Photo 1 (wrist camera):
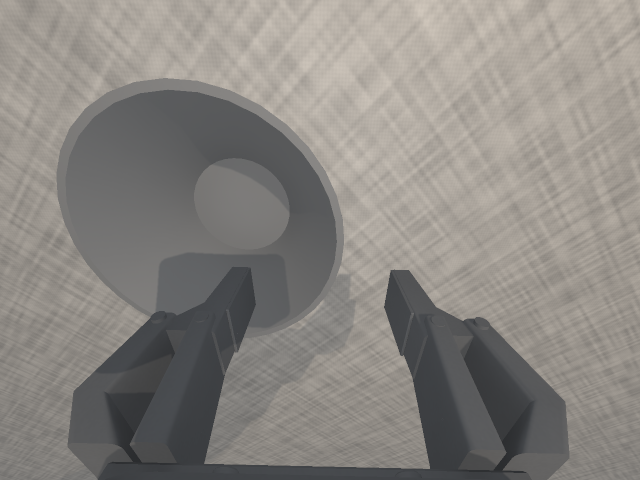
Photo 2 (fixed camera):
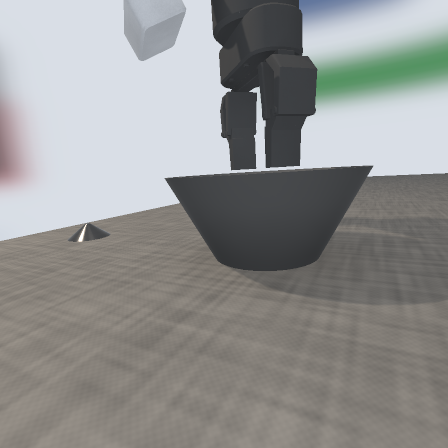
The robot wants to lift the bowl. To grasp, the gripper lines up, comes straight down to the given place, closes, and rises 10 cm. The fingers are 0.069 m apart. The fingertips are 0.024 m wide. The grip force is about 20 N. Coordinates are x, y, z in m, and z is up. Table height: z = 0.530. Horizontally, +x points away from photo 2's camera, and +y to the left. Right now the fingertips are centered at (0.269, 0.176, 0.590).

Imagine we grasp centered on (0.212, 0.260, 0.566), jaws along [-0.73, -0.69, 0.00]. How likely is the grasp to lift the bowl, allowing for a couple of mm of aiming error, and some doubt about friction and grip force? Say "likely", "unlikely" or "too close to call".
unlikely

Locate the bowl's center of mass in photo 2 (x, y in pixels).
(265, 217)
